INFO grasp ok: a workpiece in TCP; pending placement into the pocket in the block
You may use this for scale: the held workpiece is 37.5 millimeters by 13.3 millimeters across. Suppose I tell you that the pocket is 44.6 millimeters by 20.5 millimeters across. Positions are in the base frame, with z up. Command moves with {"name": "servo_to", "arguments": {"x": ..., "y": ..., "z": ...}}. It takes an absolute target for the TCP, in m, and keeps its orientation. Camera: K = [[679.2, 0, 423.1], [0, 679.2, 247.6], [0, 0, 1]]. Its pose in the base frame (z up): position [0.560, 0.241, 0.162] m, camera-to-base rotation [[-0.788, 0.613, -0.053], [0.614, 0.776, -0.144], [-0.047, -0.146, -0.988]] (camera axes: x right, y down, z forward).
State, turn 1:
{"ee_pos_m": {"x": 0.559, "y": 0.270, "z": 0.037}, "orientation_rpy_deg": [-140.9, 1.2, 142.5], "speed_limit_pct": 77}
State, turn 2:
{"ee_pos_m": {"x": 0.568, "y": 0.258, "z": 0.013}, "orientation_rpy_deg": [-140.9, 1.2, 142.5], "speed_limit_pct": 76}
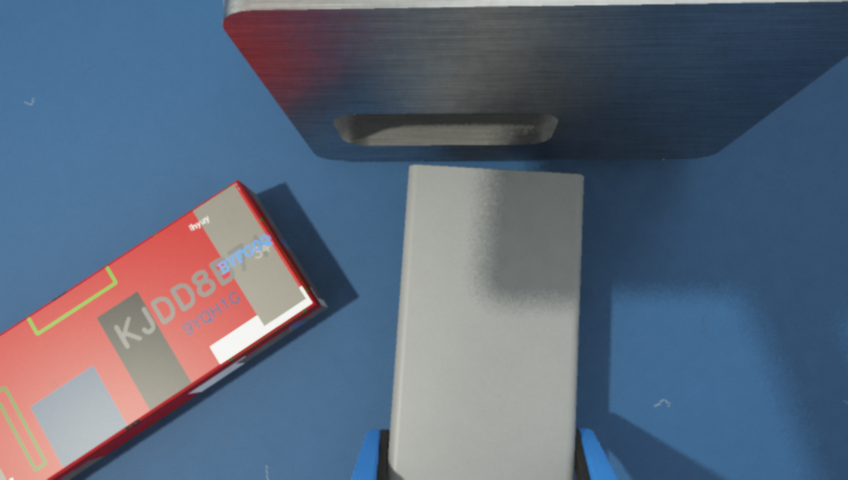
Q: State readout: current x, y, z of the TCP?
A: {"x": 0.568, "y": 0.258, "z": 0.013}
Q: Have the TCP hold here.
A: {"name": "servo_to", "arguments": {"x": 0.568, "y": 0.258, "z": 0.013}}
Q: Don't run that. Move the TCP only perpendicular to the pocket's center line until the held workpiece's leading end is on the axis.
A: {"name": "servo_to", "arguments": {"x": 0.576, "y": 0.251, "z": 0.025}}
